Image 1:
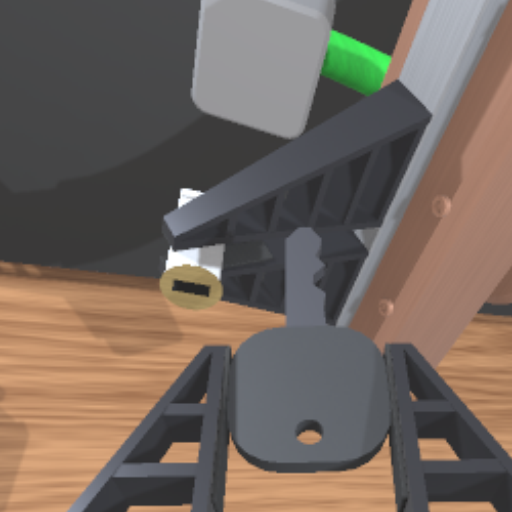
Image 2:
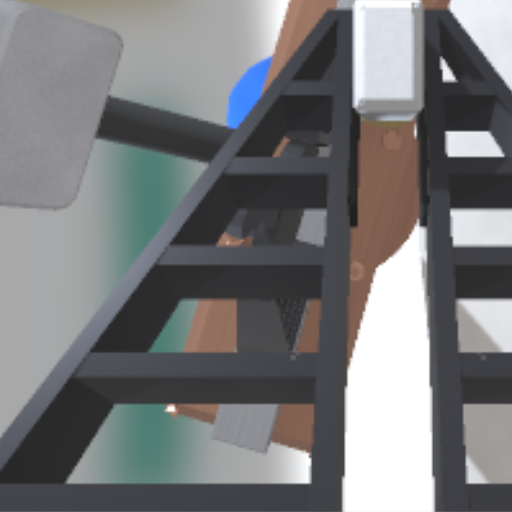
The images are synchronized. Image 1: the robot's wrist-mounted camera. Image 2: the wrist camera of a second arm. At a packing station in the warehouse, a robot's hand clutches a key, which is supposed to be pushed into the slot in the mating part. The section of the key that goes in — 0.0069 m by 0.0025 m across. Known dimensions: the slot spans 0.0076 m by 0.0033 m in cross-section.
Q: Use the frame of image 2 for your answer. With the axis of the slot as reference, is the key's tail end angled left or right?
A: Right

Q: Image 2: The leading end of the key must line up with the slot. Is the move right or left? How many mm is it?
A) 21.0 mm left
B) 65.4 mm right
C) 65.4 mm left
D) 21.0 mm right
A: D

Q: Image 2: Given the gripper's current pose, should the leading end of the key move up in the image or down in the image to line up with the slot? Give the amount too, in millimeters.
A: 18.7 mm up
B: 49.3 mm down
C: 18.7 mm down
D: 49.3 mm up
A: A

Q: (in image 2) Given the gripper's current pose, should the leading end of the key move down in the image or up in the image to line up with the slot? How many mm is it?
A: Up, 18.7 mm

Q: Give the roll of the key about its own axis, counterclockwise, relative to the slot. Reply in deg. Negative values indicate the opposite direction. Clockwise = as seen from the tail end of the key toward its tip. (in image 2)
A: 16
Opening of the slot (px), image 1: [191, 288]
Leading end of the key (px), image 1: [304, 232]
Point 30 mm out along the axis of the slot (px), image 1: [172, 408]
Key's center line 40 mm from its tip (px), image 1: [309, 423]
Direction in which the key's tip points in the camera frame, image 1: [-0.02, -0.85, 0.53]
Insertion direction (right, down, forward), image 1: [-0.01, -0.81, 0.58]
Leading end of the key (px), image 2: [234, 218]
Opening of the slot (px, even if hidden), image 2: [388, 80]
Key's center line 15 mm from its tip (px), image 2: [260, 211]
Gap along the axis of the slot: 1.6 mm
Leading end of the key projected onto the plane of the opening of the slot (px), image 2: [232, 219]
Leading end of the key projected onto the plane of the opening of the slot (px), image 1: [304, 227]
